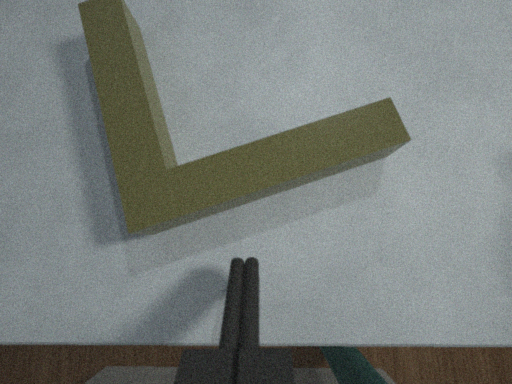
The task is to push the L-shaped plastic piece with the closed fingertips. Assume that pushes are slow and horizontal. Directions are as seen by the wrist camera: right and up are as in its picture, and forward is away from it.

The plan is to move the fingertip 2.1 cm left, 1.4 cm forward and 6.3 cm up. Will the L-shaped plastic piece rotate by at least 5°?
No.

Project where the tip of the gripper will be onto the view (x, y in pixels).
[209, 152]

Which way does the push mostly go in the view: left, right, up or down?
up

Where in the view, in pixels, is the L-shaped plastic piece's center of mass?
[202, 134]

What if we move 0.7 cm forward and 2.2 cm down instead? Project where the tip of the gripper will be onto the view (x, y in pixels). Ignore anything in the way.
[245, 304]
